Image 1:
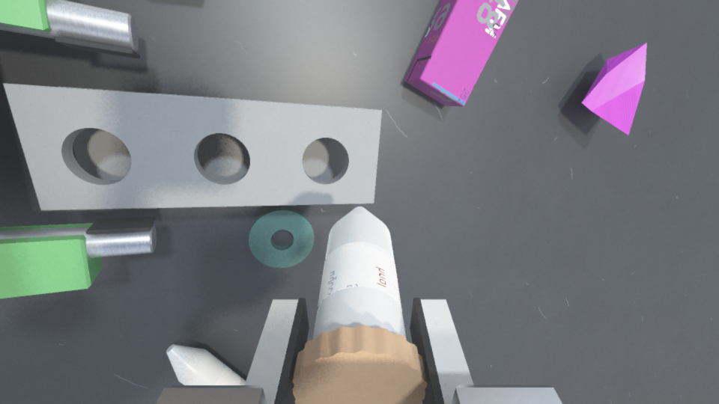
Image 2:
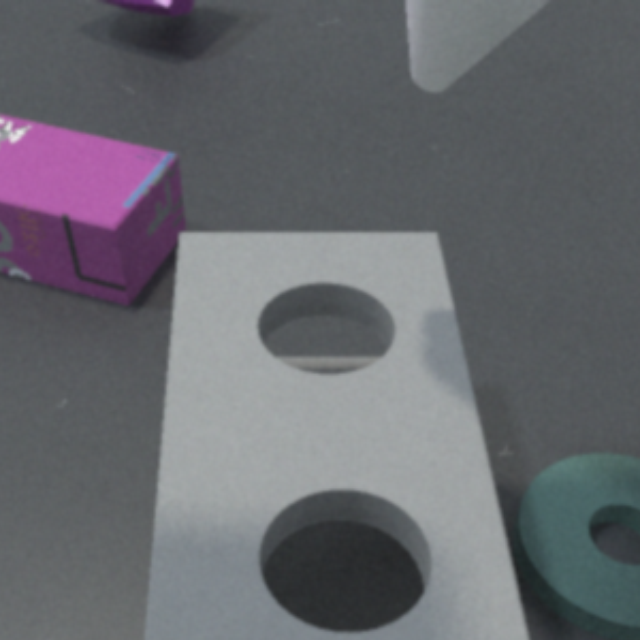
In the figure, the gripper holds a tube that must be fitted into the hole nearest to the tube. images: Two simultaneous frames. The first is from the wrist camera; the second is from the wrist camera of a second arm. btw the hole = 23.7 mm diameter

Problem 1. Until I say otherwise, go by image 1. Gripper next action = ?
Tilt the tube's back end 15.3° right and 9.7° up in the image, pivoting on its tip. Shift the tube 6.9 mm left and 14.0 mm up in the image. Then guide it straight in.
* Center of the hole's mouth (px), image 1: (326, 161)
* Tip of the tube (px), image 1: (359, 212)
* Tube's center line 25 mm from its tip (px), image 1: (359, 249)
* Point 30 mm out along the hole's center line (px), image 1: (338, 175)
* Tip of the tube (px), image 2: (429, 77)
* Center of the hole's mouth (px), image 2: (326, 326)
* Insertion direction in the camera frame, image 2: [-0.03, 0.61, 0.80]
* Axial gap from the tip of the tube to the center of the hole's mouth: 38.1 mm
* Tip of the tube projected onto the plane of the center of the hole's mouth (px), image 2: (399, 296)
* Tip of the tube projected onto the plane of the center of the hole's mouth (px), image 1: (340, 187)
